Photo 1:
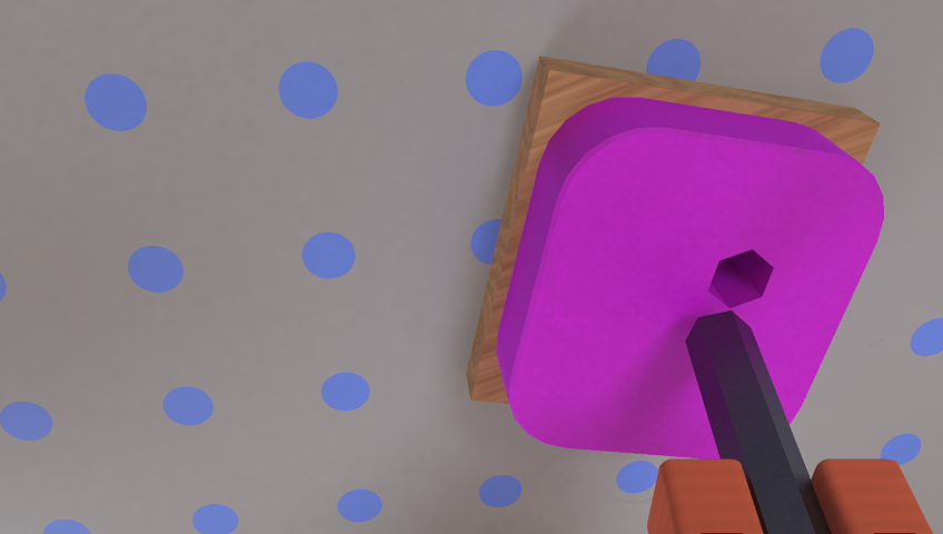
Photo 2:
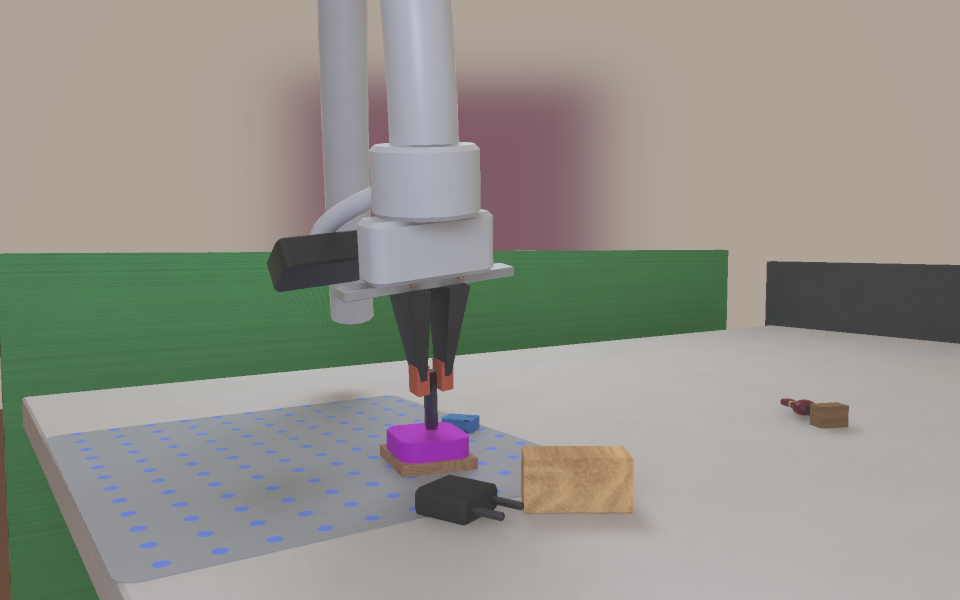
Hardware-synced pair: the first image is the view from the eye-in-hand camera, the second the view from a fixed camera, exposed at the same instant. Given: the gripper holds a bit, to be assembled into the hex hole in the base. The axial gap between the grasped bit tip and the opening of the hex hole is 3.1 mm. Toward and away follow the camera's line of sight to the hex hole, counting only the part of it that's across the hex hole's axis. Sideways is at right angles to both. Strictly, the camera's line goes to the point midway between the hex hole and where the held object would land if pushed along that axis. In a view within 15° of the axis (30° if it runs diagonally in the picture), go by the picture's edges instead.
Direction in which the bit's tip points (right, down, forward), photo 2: [0.01, 0.97, 0.25]
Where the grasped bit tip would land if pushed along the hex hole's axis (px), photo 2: (431, 431)
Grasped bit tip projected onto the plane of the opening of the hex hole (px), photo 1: (708, 319)
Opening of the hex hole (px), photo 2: (431, 428)
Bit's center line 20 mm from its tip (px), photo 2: (430, 398)
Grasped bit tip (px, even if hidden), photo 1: (716, 331)
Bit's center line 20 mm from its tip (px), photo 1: (755, 442)
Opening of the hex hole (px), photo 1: (740, 279)

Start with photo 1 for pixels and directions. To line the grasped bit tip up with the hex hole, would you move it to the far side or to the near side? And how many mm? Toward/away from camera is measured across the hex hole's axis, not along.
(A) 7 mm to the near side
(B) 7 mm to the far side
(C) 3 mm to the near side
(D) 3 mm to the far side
C
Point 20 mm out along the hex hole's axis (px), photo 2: (431, 399)
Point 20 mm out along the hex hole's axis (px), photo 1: (806, 362)

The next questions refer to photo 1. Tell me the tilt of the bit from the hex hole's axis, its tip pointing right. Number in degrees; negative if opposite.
10

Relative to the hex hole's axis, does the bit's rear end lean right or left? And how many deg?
10° left
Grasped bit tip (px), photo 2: (431, 426)

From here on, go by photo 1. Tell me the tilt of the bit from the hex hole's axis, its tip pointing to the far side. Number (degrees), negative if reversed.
-3

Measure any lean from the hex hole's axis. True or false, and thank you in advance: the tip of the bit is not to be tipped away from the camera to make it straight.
False

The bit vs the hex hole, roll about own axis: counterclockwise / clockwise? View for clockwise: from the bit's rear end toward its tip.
Clockwise

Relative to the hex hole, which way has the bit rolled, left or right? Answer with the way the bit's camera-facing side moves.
Right

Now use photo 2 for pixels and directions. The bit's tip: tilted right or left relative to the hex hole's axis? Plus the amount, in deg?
1° right
